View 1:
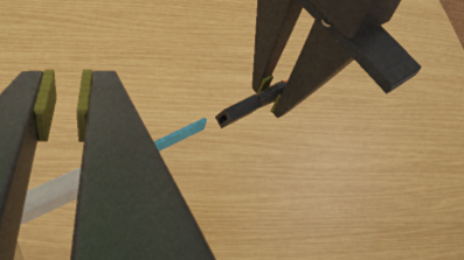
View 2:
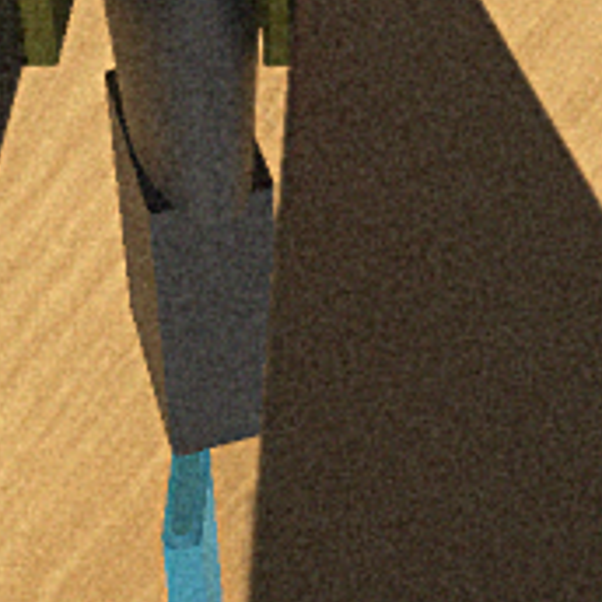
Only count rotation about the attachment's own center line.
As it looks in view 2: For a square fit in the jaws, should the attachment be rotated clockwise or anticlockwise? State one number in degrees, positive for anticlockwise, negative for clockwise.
-18

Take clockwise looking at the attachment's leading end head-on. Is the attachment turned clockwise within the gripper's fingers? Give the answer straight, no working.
Yes

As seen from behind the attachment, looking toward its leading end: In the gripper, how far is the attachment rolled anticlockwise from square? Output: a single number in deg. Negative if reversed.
+18

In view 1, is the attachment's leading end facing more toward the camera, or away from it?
Toward

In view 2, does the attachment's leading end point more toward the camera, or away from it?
Away

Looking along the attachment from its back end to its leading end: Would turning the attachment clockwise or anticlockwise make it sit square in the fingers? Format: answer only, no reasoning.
Clockwise
